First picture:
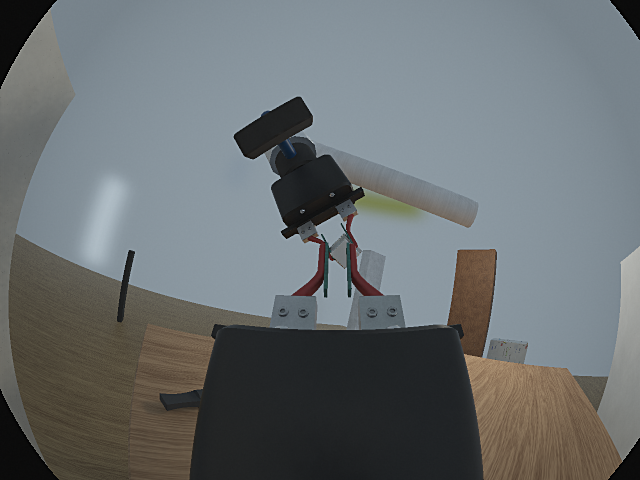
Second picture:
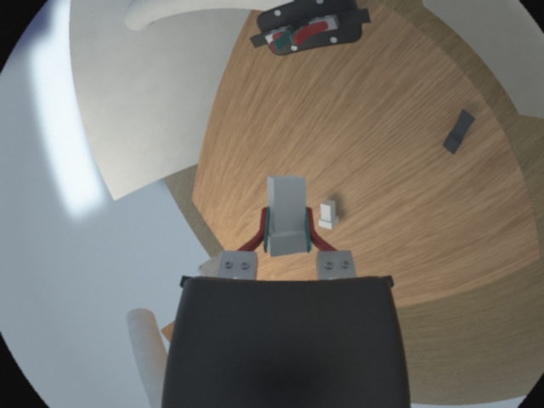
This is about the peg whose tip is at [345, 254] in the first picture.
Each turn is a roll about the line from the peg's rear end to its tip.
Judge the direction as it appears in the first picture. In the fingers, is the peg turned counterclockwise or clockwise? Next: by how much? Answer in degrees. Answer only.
counterclockwise, 16°
